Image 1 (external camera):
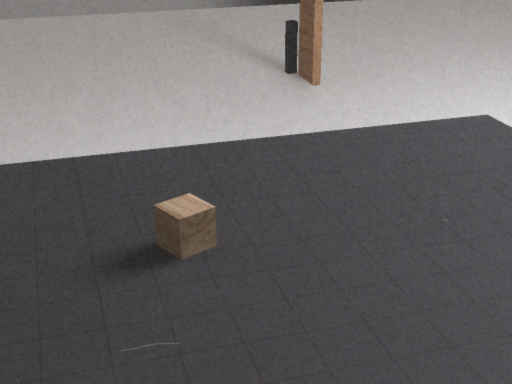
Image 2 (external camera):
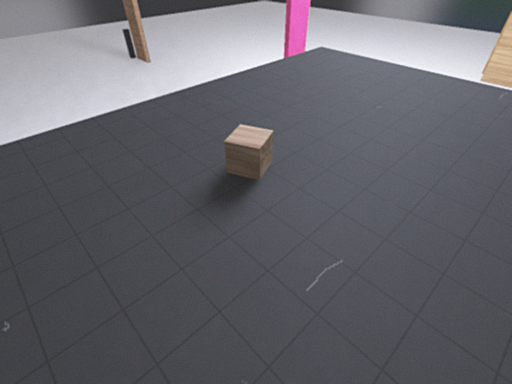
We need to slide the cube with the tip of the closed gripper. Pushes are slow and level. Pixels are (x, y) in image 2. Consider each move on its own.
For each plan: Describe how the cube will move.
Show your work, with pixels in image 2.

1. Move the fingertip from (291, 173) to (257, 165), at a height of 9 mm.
Center of mass: (249, 151)
Looking along the push, its line passes 9 mm left of the center of mass.
Pushing on the left turns it clockwise.
Answer: It slides, and turns clockwise by about 25° (seen from above).

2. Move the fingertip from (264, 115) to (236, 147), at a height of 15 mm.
Center of mass: (249, 151)
Looking along the push, its line passes 10 mm right of the center of mass.
Pushing on the right turns it counterclockwise.
Answer: It slides, and turns counterclockwise by about 70° (seen from above).

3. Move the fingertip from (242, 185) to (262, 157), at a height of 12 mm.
Center of mass: (249, 151)
Looking along the push, its line passes 10 mm right of the center of mass.
Pushing on the right turns it counterclockwise.
Answer: It slides, and turns counterclockwise by about 35° (seen from above).
